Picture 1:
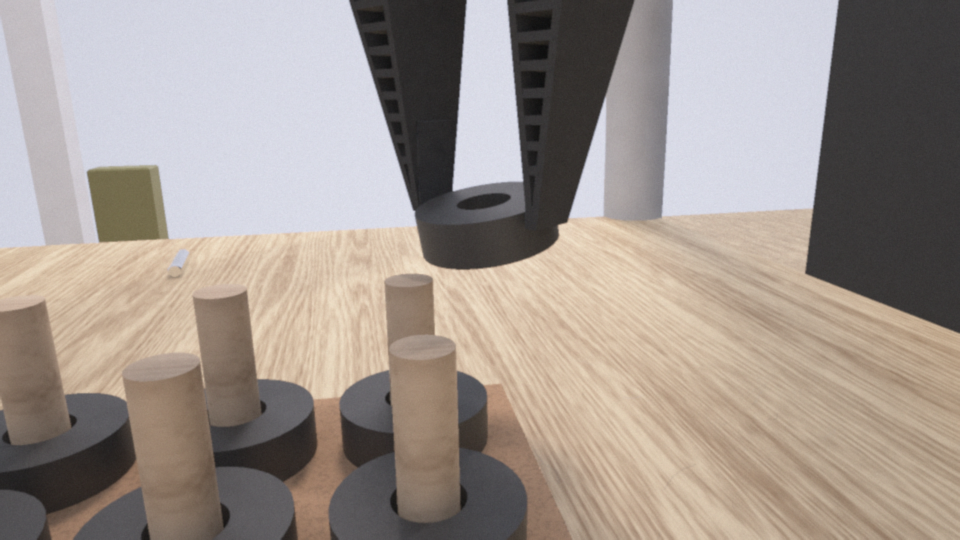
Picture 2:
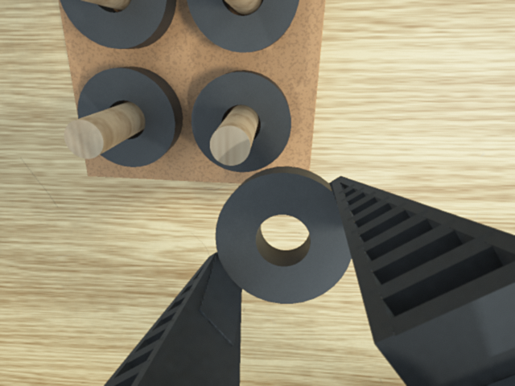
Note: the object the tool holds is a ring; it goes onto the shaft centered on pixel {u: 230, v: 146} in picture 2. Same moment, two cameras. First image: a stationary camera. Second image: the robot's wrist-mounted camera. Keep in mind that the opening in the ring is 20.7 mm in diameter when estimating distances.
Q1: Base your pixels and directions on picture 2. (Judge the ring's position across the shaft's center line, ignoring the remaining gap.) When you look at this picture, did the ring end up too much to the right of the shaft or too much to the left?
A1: right

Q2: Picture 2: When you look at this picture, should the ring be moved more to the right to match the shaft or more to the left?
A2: left

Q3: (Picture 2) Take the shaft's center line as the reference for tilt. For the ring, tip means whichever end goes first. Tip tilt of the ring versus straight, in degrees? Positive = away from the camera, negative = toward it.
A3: +9°

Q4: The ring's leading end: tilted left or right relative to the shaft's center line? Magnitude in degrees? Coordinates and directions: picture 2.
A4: right, 5°

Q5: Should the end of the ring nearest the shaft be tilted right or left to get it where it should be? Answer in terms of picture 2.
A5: left

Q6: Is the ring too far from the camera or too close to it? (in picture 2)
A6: Too far from the camera, by 30 mm.
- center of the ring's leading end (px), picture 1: (490, 243)
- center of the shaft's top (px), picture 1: (408, 280)
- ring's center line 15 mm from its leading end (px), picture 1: (484, 205)
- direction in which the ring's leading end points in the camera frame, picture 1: [0.16, 0.92, 0.36]
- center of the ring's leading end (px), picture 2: (285, 227)
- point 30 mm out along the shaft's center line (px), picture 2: (218, 169)
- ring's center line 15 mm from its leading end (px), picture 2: (283, 239)
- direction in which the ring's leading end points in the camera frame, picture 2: [0.14, -0.22, 0.97]
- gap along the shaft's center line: 6 mm
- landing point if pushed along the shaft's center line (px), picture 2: (284, 221)
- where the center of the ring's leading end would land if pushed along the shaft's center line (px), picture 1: (490, 257)

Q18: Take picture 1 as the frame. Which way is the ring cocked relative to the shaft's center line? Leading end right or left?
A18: right

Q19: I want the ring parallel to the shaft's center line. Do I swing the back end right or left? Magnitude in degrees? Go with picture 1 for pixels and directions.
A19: right, 9°
